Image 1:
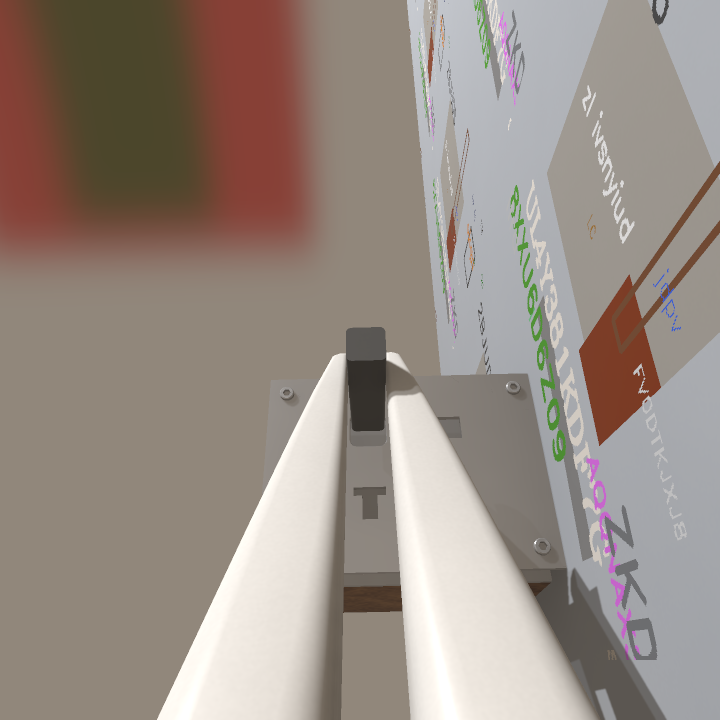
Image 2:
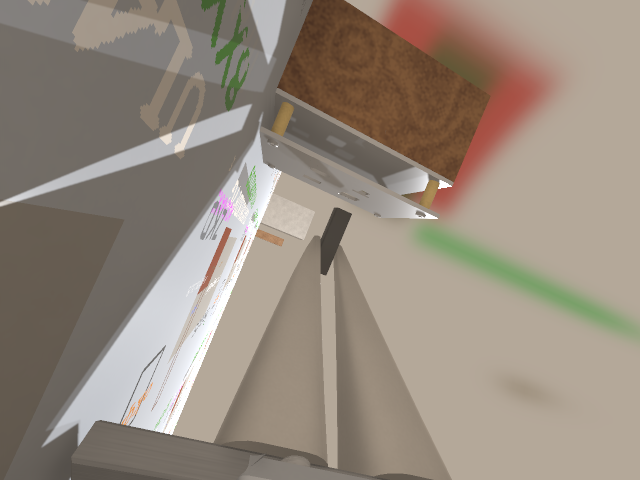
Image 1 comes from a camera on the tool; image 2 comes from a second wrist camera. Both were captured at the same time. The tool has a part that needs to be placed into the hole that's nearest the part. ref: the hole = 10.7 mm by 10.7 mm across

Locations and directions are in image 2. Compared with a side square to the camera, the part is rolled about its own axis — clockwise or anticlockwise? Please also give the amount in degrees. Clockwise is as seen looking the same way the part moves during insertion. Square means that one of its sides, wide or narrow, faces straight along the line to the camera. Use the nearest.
Hard to tell from this view: probably between 23.0 deg clockwise and 6.0 deg anticlockwise. I'd look again from closer, or from another side.
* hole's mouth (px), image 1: (368, 429)
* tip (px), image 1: (367, 416)
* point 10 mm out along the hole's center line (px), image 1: (367, 413)
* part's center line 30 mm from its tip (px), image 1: (366, 359)
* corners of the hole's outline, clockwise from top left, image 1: (350, 414), (385, 413), (386, 445), (350, 446)
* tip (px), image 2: (342, 210)
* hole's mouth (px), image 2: (348, 196)
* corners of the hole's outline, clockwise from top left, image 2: (337, 193), (342, 191), (360, 199), (354, 201)
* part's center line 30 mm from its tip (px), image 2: (322, 260)
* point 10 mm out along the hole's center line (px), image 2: (341, 213)
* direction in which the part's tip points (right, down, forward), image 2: [0.39, -0.92, -0.01]
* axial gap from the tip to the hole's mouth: 8.6 mm
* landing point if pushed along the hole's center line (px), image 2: (348, 196)
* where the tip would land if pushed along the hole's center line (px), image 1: (368, 429)
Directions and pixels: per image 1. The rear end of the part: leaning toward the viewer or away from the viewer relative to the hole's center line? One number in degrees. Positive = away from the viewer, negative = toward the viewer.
0.0
